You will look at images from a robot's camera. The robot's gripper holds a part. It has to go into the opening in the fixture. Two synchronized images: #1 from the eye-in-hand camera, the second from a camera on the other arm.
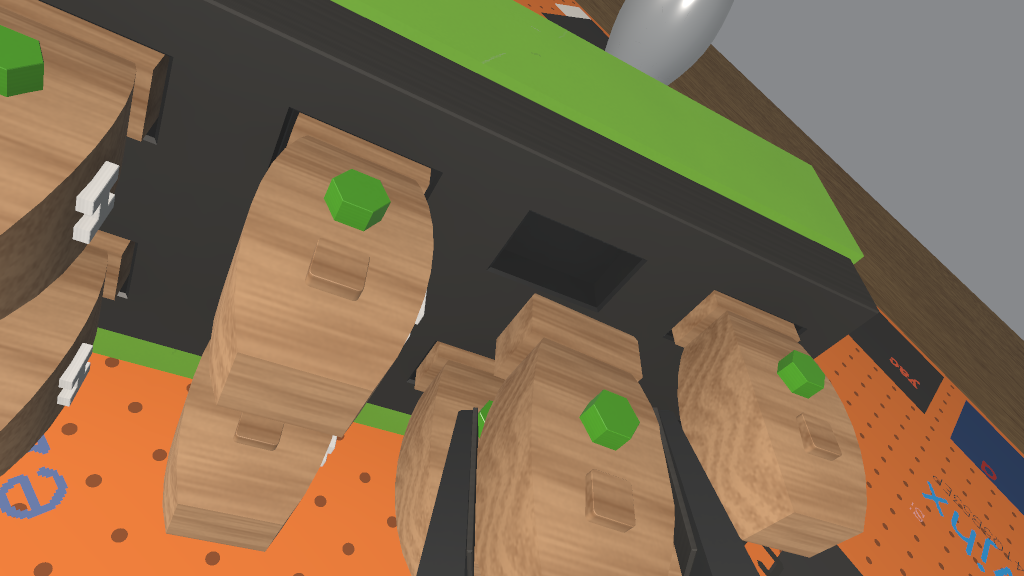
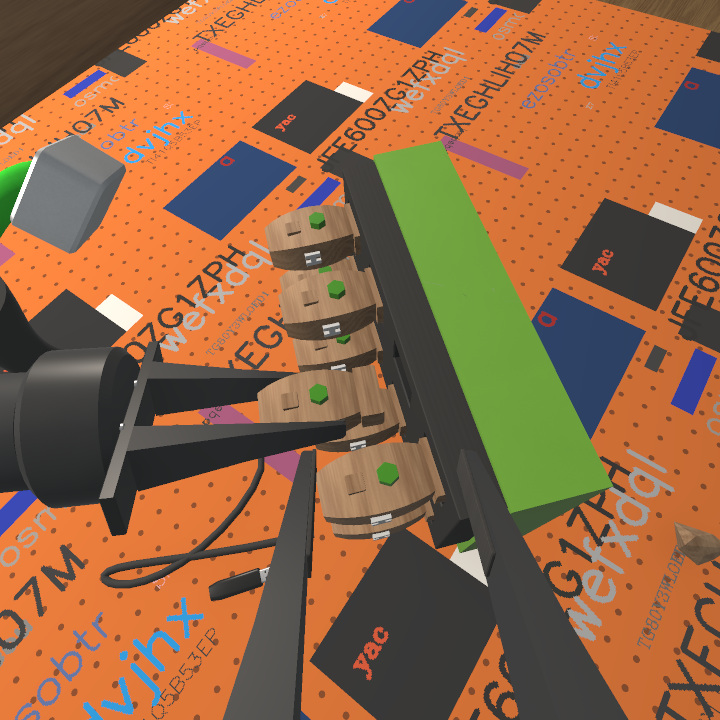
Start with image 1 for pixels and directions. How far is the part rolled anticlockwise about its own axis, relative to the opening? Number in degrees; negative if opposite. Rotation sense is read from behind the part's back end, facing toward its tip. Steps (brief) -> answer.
Across its tip, its midline runs from [517, 314] to [613, 355]
Matched to the opening, that would run from [516, 314] to [613, 355]
So it's rolled about 0°
Final answer: 0
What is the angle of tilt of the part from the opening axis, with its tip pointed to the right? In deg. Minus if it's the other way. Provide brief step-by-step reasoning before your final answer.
Tip at [566, 335]
50 mm back along its center line: [572, 549]
If it were straight, that would be at [587, 554]
The difference has a component of 14.3 px to the left
At about 5.77 px/mm, that's 14.3 / 5.77 = 2.5 mm
Its back end leans asin(2.5 / 50) = 3° that way, so its tip points to the right
Final answer: 3
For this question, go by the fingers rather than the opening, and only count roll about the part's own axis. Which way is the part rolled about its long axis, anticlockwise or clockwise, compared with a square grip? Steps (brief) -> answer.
Across its tip, its midline runs from [517, 314] to [613, 355]
Square in the fingers, that would run from [509, 333] to [623, 338]
So it's rolled about 28° clockwise
Final answer: clockwise
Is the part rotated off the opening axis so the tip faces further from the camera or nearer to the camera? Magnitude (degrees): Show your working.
If it were straight, the part would be seen about 50° from end-on
It's seen about 48° from end-on
Its back end leans 50 - 48 = 2° nearer to the camera, so its tip points further from the camera
Final answer: 2 degrees further
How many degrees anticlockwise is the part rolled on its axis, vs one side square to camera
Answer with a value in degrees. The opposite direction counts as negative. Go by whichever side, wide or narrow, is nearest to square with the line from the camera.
-34
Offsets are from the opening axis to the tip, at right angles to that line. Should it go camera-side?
Yes.
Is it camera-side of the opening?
No.
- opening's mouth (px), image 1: [566, 265]
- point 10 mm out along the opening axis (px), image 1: [569, 296]
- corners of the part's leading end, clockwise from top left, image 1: [534, 293], [633, 336], [594, 373], [500, 334]
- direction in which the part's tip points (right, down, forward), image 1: [0.04, -0.69, 0.72]
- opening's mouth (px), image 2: [401, 374]
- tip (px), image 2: [379, 394]
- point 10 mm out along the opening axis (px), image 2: [383, 378]
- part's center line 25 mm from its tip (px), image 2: [332, 402]
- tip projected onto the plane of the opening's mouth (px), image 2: [403, 388]
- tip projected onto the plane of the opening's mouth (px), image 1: [562, 293]
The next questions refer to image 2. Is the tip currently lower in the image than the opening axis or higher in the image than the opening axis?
lower
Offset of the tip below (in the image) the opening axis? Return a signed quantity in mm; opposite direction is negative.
7.4
